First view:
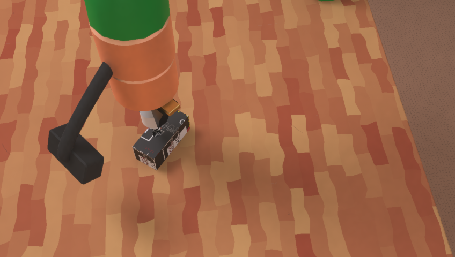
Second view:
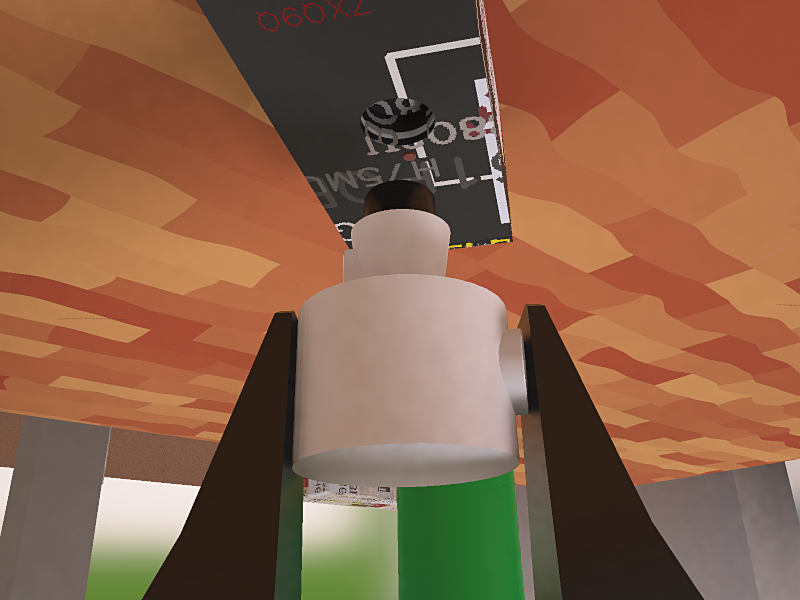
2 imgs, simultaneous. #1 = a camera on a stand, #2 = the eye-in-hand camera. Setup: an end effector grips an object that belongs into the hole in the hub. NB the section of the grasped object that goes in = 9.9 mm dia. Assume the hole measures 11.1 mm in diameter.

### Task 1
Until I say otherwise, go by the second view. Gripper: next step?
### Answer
It's lined up and straight, so push it straight in.
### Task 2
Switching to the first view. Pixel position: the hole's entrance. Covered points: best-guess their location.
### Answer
(156,133)
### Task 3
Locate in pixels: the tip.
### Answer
(155,127)
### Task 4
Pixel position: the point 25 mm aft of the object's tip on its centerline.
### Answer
(152,115)
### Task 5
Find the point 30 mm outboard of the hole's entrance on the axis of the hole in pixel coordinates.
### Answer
(153,119)
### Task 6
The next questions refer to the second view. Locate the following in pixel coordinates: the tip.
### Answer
(399,198)
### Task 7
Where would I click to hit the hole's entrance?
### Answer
(398,122)
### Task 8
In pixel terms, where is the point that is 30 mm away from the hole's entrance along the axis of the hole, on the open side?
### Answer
(402,309)
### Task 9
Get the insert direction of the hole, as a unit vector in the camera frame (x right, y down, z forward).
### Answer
[-0.02, -0.91, 0.41]
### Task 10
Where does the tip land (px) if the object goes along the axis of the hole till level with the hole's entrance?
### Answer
(398,122)
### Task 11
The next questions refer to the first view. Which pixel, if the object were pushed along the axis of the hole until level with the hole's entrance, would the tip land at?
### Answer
(156,133)
